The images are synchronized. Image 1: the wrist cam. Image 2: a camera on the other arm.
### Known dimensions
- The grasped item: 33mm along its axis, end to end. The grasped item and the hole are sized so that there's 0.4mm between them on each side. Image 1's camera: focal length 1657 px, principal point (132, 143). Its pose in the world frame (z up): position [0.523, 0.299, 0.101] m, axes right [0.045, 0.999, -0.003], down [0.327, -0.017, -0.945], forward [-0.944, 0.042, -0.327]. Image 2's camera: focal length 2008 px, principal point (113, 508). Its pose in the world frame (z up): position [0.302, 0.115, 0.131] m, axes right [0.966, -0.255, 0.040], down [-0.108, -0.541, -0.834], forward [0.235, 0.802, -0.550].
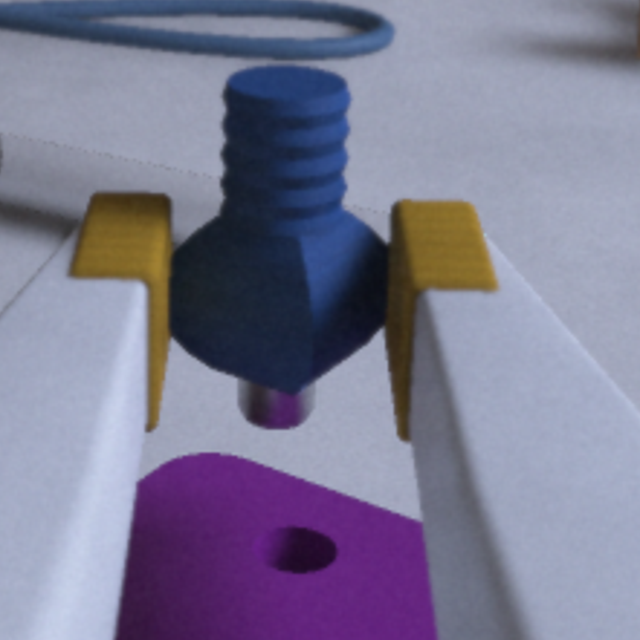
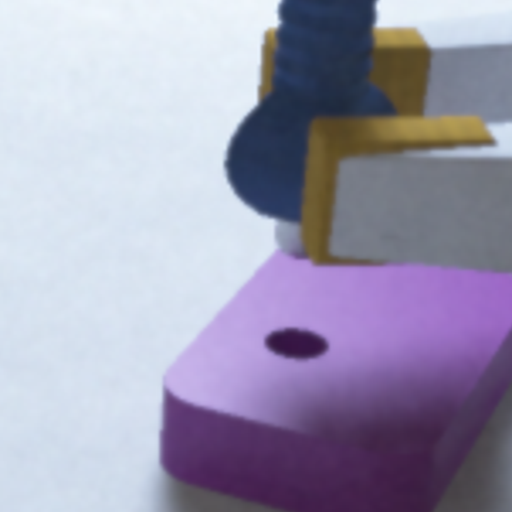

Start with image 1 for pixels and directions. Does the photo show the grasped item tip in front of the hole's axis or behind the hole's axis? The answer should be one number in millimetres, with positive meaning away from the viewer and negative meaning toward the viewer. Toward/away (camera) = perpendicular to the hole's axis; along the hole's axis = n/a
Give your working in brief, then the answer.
Image 1: tip at (275, 414), hole at (295, 549)
Image 2: tip at (304, 248), hole at (296, 343)
Let g be the gap along the axis, d the offset away from image 1's camera, and s the offset to the right in image 1
s ≈ -2.3 mm
In image 1 it looks 12.3 mm out along the axis: 0.84 g + 0.54 d = 12.3
In image 2 it looks -0.2 mm across the axis (right is positive): -0.97 d - 0.23 s = -0.2
Solving: g = 14.2 mm, d = 0.8 mm
=> 0.8
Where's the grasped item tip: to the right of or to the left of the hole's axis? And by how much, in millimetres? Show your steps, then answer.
Tip at (275, 414), hole at (295, 549)
Gap along the axis ≈ 14.2 mm
Pushed straight in, it lands at (271, 543)
Its miss has a component of 24.2 px to the left
Scale that way ≈ 10.37 px/mm
Offset = 24.2 / 10.37 = 2.3 mm
=> Left, 2.3 mm
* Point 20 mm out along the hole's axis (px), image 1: (301, 363)
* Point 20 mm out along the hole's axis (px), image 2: (311, 195)
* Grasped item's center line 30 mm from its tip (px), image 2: (328, 3)
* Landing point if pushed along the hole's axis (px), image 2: (293, 352)
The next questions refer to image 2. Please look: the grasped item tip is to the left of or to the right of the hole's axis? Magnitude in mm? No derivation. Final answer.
Left, 0.3 mm
